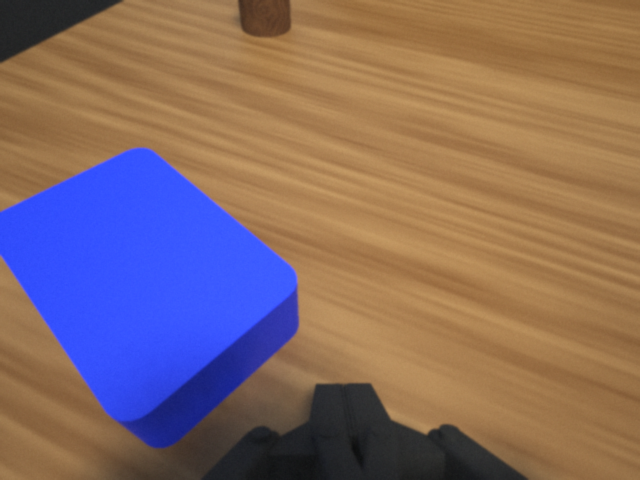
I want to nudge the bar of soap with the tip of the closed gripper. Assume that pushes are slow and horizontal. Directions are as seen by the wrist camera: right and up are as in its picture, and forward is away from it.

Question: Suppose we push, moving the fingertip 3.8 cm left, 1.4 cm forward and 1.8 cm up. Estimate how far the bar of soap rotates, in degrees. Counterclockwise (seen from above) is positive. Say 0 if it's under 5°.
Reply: 0

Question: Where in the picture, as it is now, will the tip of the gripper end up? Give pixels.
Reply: (227, 331)

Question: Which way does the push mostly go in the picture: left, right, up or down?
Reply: left

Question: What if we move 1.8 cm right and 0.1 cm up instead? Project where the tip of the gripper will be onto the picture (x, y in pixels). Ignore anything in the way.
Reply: (402, 399)

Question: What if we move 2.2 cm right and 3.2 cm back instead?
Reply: (451, 459)
